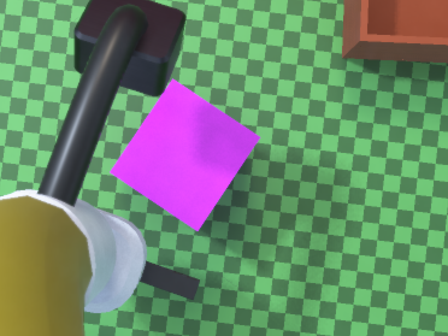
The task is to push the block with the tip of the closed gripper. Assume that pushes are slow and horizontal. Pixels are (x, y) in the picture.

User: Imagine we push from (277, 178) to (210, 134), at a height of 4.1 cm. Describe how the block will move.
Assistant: It slides, and turns counterclockwise by about 40° (seen from above).
